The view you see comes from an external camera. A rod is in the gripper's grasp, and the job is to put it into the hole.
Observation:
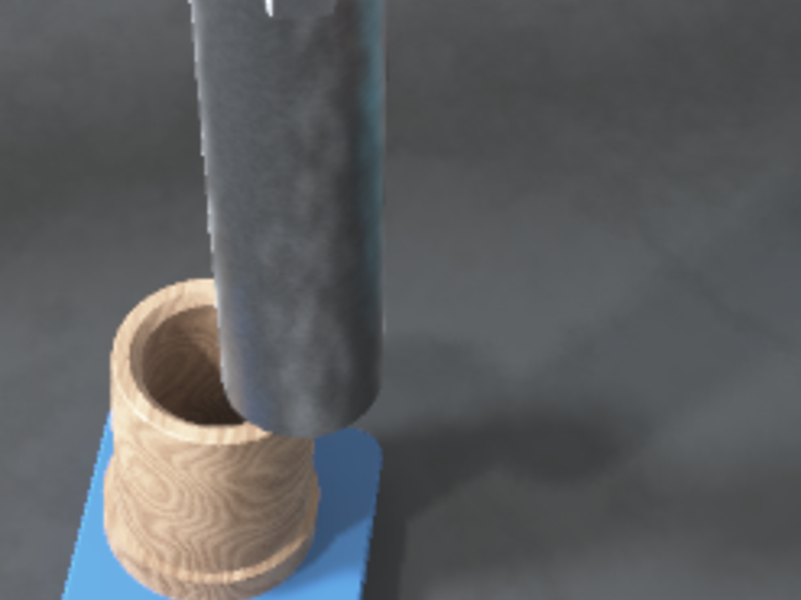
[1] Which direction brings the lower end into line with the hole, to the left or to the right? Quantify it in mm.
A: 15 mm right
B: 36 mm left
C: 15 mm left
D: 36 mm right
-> C

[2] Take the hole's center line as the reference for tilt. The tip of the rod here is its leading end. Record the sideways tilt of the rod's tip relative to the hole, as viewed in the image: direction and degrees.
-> Right, 5°

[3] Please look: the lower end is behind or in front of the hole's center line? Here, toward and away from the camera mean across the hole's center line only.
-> In front

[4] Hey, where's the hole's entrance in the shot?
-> [217, 357]

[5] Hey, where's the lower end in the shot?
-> [302, 378]

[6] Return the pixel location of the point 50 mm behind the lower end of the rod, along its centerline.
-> [295, 184]

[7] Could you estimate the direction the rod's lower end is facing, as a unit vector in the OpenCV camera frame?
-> [0.03, 0.63, 0.78]

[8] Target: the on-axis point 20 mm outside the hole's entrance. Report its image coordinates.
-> [221, 285]

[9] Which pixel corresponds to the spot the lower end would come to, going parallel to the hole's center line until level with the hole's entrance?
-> [298, 417]
